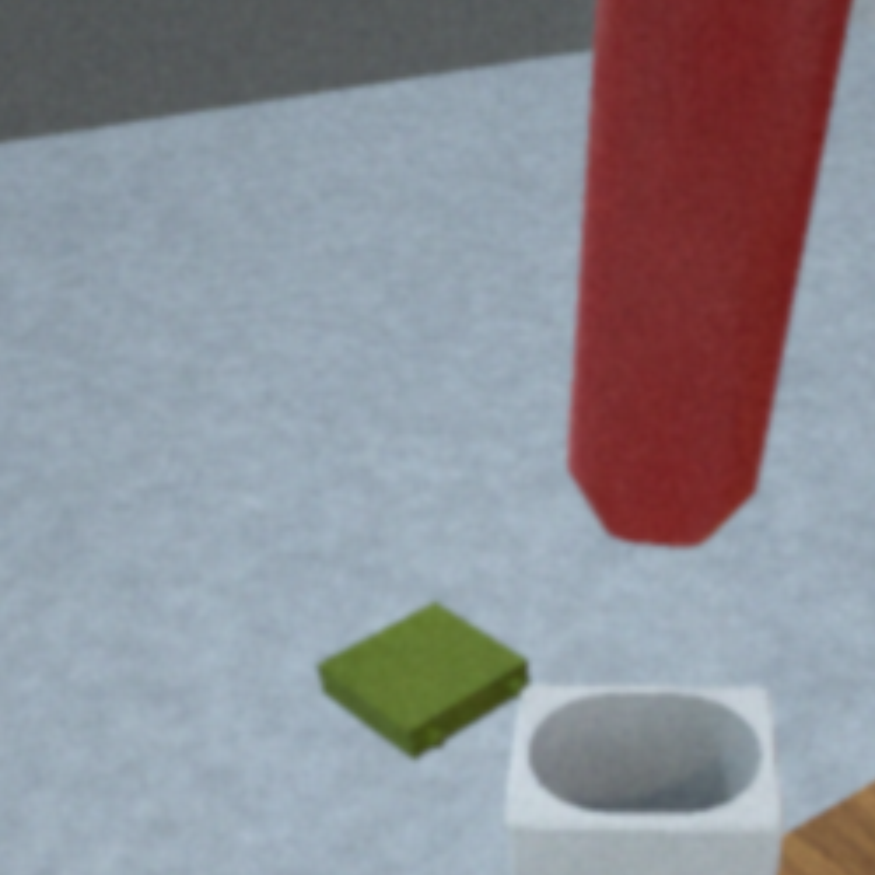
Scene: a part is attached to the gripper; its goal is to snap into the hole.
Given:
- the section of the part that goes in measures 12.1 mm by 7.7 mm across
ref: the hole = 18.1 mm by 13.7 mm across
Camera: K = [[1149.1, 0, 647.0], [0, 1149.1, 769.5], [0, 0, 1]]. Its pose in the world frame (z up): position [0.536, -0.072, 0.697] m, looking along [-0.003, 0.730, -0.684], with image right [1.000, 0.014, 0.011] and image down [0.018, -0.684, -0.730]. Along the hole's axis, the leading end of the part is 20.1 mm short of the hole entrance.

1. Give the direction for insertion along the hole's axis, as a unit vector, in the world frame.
[0.00, 0.01, -1.00]

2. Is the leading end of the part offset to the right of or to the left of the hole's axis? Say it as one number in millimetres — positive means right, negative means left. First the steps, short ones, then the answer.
Leading end at (655, 525), hole at (645, 750)
Gap along the axis ≈ 20.1 mm
Pushed straight in, it lands at (651, 751)
Its miss has a component of 6.6 px right
Scale that way ≈ 12.96 px/mm
Offset = 6.6 / 12.96 = 0.5 mm
Answer: 0.5

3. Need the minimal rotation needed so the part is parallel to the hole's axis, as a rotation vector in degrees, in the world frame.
[0, -6, 0]

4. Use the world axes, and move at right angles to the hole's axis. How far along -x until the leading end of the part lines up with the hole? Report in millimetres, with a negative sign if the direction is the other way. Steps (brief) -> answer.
Move right ≈ -0.5 mm, along [1.00, 0.00, 0.00]
Move to the far side ≈ 0.2 mm, along [0.00, 1.00, 0.01]
x: -0.5 × 1.0 + 0.2 × 0.0 = -0.5 mm
Answer: 0.5

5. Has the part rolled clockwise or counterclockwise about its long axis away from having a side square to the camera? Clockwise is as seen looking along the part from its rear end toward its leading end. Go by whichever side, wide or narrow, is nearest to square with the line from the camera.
Counterclockwise

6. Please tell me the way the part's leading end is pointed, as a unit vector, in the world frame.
[-0.10, 0.01, -1.00]

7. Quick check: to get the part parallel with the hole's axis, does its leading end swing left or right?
Right

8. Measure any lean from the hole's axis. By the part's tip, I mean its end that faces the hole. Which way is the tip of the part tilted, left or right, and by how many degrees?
Left, 6 degrees

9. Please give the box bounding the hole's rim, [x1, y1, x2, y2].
[528, 692, 761, 814]

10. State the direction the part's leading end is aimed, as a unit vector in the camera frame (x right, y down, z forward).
[-0.11, 0.72, 0.69]

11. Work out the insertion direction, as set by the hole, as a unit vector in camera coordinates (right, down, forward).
[-0.01, 0.72, 0.69]

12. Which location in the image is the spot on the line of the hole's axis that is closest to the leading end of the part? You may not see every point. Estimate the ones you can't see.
(648, 524)

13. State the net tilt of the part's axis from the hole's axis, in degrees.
6
